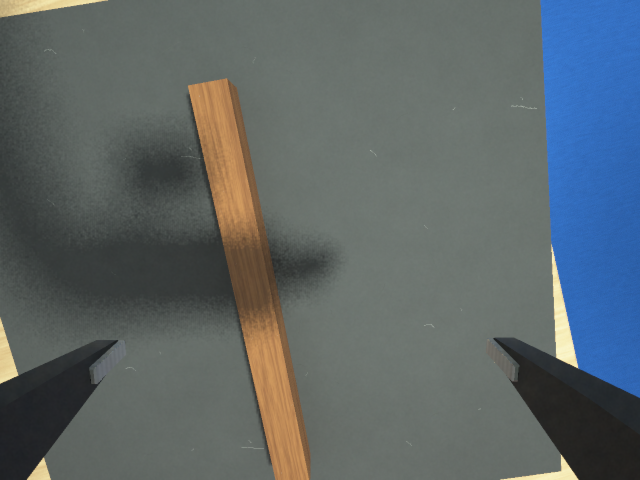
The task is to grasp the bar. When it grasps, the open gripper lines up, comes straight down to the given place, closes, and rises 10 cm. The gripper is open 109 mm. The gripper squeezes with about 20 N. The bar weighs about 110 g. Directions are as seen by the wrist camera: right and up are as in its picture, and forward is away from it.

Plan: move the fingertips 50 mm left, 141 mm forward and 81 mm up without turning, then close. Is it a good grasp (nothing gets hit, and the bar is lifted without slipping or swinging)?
Yes.
